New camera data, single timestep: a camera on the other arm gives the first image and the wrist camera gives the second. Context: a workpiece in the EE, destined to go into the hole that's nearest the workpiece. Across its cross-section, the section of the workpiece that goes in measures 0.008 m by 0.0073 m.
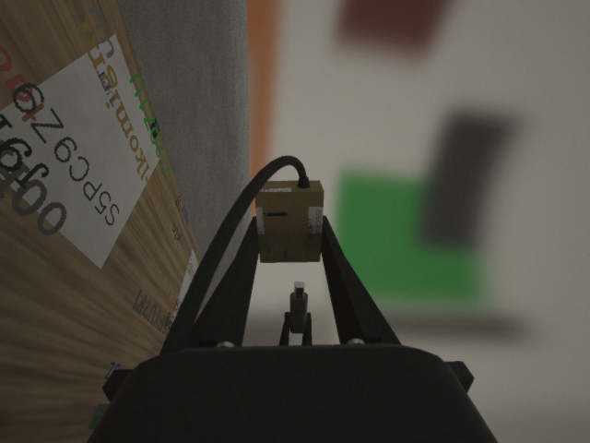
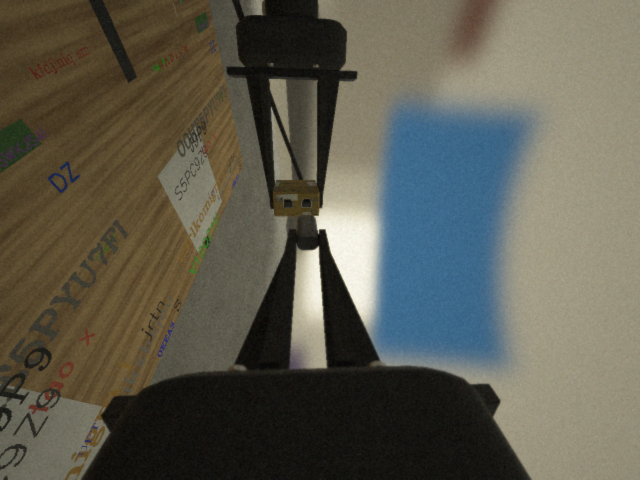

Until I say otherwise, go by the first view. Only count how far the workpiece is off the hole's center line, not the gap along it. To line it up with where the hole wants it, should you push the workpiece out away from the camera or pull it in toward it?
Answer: Pull in
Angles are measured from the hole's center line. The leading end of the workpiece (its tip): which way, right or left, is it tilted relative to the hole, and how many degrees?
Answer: Right, 2°
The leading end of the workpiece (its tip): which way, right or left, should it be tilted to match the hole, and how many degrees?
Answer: Left, 2°
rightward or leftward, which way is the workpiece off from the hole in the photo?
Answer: leftward
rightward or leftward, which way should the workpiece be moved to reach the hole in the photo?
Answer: rightward
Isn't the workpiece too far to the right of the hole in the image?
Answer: No
